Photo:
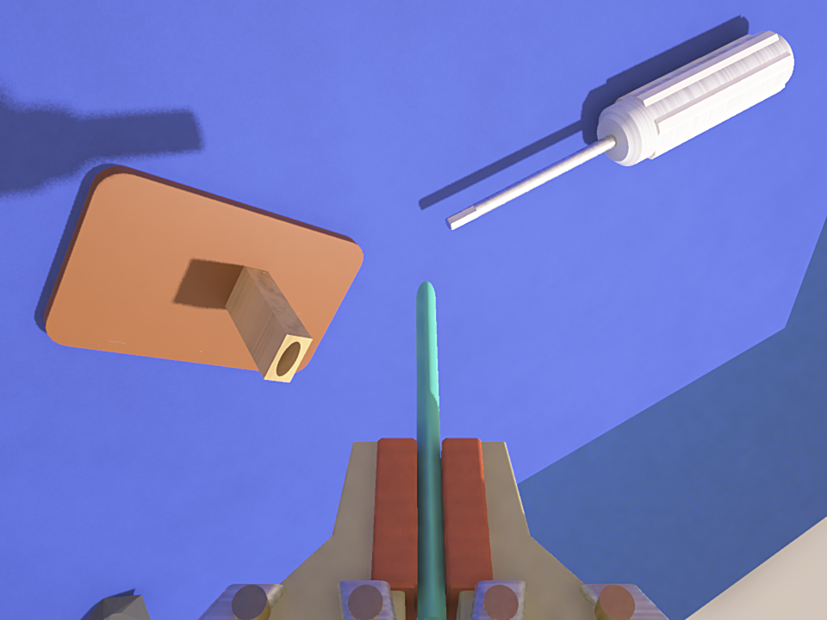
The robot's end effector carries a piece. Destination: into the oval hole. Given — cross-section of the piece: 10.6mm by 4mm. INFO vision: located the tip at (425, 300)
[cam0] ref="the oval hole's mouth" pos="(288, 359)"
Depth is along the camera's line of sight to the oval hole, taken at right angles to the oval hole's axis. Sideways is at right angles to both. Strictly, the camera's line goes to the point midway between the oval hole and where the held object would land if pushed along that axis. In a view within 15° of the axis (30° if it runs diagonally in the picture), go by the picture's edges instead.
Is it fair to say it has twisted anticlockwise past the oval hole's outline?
Yes
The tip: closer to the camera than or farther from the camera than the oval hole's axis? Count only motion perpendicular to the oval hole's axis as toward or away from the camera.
Closer
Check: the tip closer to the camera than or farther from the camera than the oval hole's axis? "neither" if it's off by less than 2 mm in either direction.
Closer
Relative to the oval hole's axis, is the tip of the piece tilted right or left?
Right
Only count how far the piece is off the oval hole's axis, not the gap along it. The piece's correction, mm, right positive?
-33.6 mm
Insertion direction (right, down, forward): [-0.49, -0.55, 0.68]
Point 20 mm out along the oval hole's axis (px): (317, 409)
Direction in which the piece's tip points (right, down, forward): [0.00, -0.70, 0.71]
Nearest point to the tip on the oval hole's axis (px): (336, 440)
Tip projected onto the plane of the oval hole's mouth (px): (362, 232)
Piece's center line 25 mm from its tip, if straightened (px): (493, 372)
